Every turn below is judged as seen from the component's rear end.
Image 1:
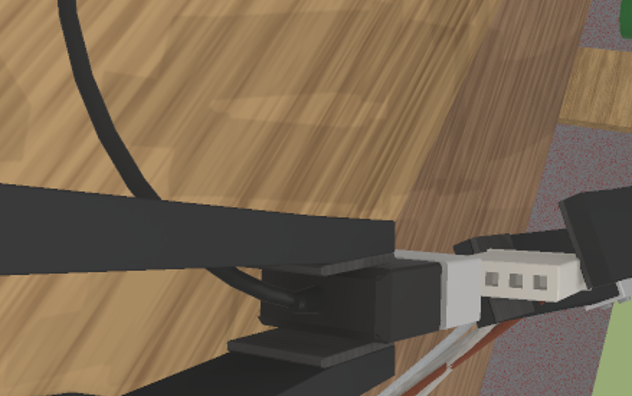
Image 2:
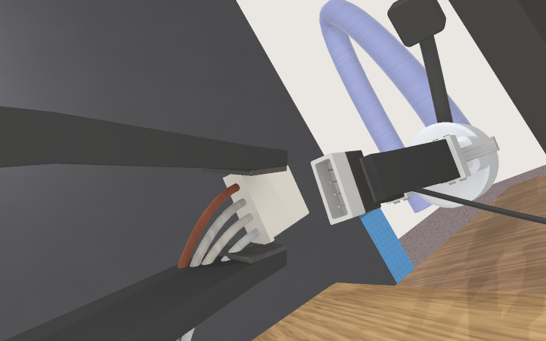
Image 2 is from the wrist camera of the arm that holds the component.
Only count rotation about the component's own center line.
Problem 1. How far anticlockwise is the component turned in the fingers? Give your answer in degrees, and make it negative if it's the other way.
+22.9
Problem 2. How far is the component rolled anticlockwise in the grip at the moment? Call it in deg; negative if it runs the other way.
+22.9
